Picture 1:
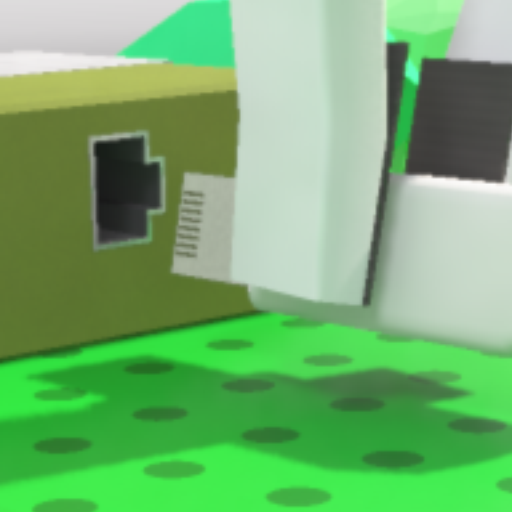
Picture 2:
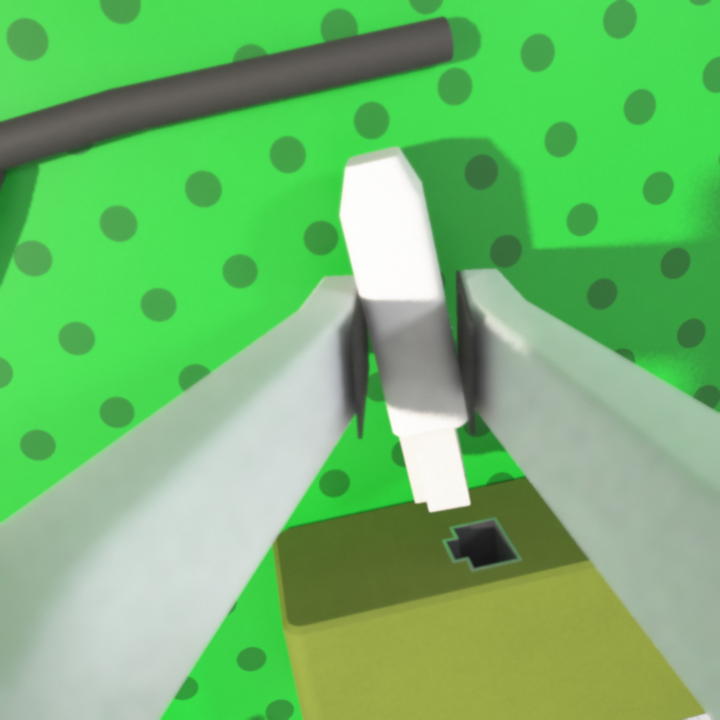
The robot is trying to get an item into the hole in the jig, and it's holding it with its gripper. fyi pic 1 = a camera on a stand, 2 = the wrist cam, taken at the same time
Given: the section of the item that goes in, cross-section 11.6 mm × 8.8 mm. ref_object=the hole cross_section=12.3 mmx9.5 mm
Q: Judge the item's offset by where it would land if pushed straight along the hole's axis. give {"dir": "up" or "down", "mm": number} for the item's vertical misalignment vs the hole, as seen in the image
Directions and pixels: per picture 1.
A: {"dir": "down", "mm": 2}
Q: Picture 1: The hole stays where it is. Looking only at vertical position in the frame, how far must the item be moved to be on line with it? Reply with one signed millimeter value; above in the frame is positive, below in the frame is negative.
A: +2 mm
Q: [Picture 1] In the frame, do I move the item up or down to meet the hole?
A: up
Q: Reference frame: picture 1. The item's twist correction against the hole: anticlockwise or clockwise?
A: The twist correction is anticlockwise.
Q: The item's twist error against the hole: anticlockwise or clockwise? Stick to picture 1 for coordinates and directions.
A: The twist error is clockwise.
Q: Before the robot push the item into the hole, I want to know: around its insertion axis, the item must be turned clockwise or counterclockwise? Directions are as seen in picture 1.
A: Counterclockwise
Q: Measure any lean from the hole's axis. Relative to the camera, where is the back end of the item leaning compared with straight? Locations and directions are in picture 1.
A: Away from the camera
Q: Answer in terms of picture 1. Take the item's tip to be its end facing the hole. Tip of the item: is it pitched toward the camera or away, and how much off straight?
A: Toward, 5°
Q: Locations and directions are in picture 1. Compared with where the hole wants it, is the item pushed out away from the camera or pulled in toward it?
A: Pushed out
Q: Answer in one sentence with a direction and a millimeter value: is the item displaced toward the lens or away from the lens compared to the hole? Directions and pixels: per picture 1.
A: It is displaced 5 mm away from the lens.
